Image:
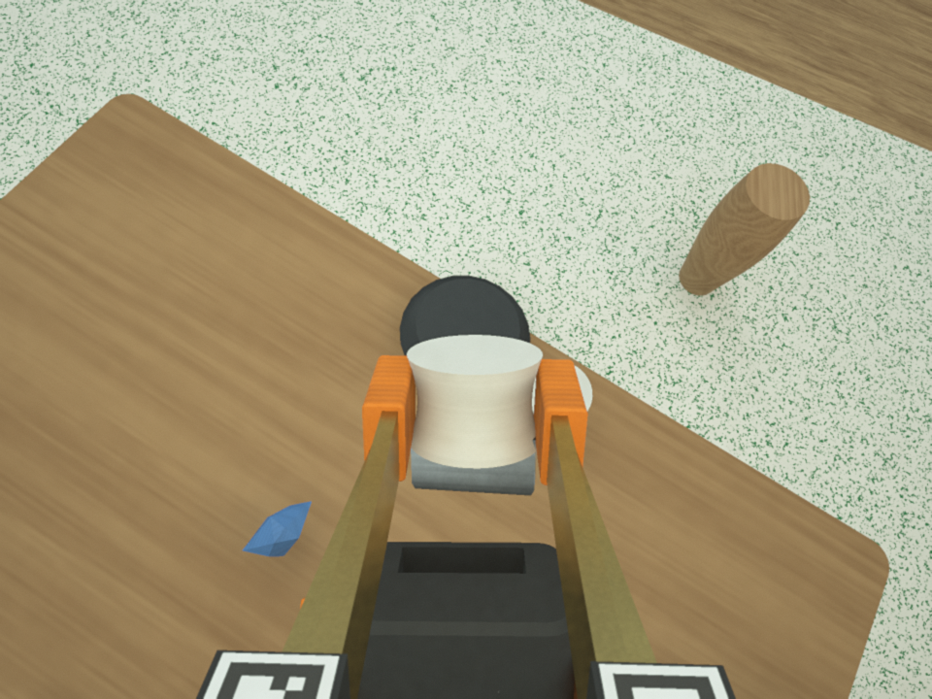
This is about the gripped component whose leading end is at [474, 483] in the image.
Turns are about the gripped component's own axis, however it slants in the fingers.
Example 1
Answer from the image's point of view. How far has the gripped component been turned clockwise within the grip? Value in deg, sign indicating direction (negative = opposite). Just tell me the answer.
6
